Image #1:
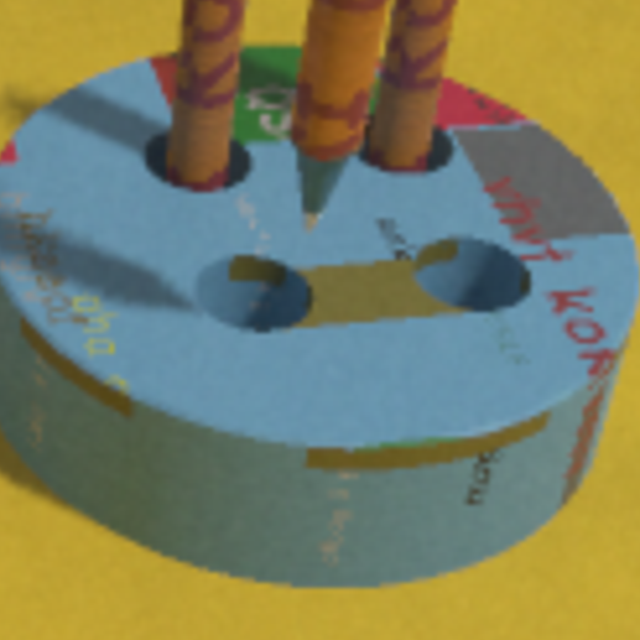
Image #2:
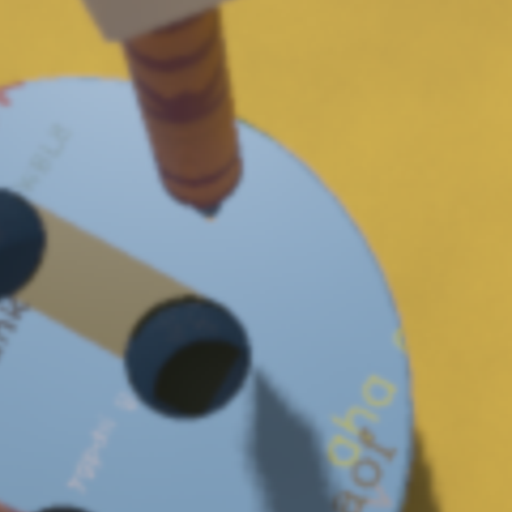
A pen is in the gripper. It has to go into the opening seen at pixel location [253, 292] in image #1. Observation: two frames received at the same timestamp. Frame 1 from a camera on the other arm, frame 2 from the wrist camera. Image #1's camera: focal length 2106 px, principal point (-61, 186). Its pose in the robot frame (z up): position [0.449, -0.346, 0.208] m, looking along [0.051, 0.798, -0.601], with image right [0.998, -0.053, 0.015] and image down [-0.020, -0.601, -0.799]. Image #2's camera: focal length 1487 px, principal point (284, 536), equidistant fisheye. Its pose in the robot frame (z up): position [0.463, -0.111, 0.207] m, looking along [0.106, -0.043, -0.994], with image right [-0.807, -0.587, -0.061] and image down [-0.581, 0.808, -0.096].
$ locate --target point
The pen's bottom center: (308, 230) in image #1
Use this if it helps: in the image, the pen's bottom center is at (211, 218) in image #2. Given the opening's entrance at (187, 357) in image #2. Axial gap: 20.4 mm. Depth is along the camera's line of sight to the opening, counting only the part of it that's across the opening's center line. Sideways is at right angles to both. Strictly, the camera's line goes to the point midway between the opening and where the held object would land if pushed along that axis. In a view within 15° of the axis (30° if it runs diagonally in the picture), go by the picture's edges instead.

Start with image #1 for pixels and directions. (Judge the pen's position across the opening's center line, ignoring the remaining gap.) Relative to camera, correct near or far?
Far

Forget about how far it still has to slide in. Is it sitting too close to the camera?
Yes

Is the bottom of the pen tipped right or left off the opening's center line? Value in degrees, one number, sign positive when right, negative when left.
-1

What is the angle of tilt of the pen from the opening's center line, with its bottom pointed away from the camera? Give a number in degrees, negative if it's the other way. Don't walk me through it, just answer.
+3
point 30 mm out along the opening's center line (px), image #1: (278, 110)
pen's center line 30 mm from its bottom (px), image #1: (342, 35)
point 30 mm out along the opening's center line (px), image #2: (152, 296)
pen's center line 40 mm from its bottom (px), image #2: (177, 62)
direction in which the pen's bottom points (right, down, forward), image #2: [0.03, 0.14, 0.99]
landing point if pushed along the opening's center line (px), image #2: (228, 267)
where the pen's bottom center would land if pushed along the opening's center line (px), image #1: (290, 353)

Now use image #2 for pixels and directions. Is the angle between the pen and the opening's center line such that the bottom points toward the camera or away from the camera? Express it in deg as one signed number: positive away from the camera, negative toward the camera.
-2

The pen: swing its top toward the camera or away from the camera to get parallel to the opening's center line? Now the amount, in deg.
toward, 2°
